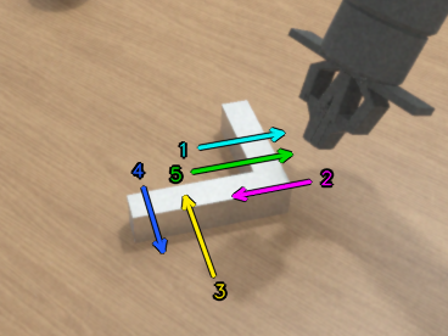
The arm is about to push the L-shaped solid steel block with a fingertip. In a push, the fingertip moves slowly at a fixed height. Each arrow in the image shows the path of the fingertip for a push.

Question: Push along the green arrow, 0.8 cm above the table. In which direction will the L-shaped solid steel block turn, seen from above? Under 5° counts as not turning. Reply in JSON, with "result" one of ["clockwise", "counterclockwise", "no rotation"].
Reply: {"result": "clockwise"}
